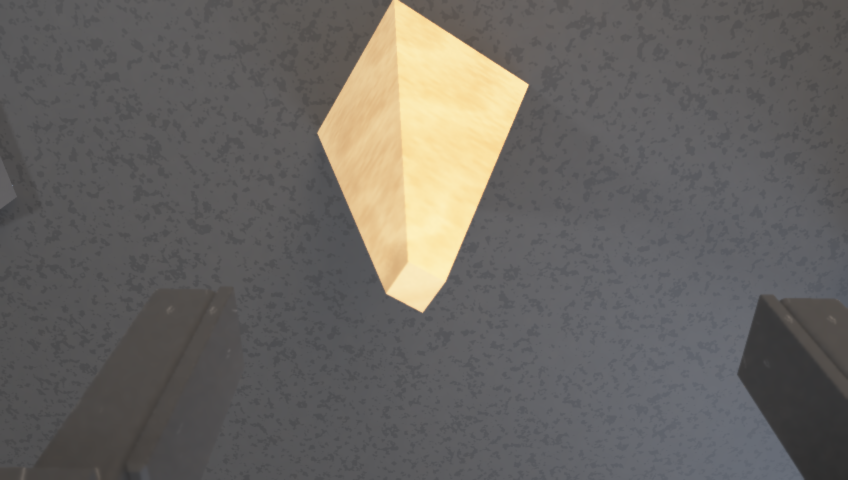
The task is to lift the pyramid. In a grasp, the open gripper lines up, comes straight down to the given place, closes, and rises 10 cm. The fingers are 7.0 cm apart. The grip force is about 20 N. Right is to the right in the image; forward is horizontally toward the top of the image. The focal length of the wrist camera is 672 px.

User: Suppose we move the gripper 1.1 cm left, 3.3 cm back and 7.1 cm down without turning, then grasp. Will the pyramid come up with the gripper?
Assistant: No
